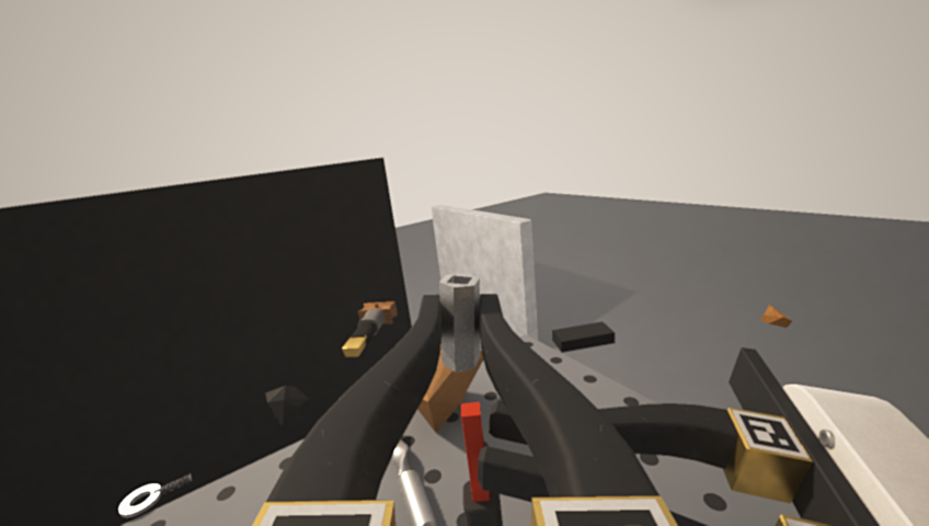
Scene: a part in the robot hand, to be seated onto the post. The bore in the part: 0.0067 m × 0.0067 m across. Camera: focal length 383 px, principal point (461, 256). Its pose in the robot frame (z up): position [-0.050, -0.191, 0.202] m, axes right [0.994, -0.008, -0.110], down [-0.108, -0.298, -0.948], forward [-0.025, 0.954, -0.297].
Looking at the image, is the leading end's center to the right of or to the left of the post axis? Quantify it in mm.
1 mm left
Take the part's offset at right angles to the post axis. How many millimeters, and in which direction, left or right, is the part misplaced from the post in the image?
1 mm, left
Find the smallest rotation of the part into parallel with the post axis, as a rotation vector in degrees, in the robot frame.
[0, -6, 0]
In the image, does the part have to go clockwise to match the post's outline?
No.
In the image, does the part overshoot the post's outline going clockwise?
Yes.
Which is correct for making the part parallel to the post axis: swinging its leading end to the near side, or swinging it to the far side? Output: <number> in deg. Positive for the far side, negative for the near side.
0
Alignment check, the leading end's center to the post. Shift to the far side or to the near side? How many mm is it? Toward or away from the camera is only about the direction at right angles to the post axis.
3 mm to the near side
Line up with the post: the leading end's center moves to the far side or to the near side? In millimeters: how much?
3 mm to the near side
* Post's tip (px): (470, 409)
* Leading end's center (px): (460, 362)
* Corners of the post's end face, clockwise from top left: (461, 403), (479, 402), (480, 414), (461, 416)
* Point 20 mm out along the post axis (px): (464, 357)
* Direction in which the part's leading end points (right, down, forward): [0.01, 0.96, 0.29]
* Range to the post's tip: 13.9 cm
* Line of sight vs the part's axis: 58°
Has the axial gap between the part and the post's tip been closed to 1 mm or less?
No
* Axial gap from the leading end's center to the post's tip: 16 mm
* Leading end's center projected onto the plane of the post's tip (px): (466, 403)
